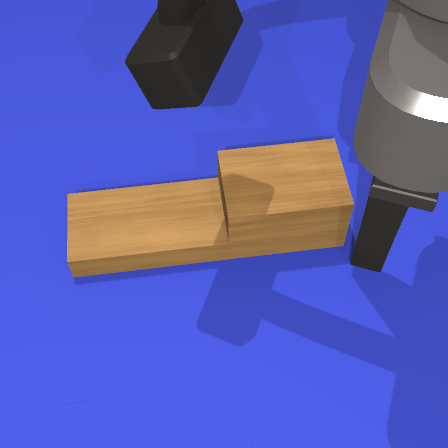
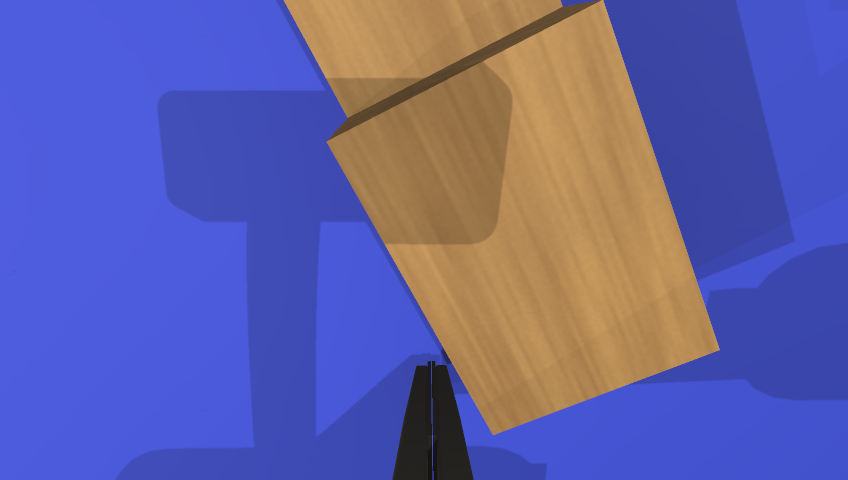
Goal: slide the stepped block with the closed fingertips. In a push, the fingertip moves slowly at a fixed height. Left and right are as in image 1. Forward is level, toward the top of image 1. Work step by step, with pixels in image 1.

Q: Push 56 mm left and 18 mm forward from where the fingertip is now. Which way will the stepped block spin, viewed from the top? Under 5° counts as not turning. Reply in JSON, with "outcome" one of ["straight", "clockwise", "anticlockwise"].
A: Center of mass: (233, 208)
Path: (366, 264) to (249, 233)
Looking along the push, its line passes 6 mm left of the center of mass.
The fingertip meets that side 65° from head-on, so it slides along it, and the force ends up right of the center of mass.
That turns it counterclockwise.
Answer: {"outcome": "anticlockwise"}
